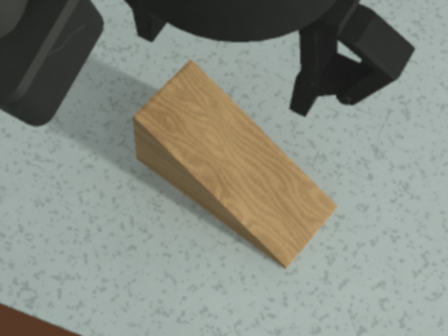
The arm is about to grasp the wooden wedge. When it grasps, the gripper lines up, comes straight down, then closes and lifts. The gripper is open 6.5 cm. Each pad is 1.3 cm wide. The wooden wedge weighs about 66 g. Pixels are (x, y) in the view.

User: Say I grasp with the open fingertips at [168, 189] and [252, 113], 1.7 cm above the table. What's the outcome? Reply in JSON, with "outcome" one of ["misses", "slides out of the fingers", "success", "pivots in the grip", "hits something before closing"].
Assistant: {"outcome": "success"}
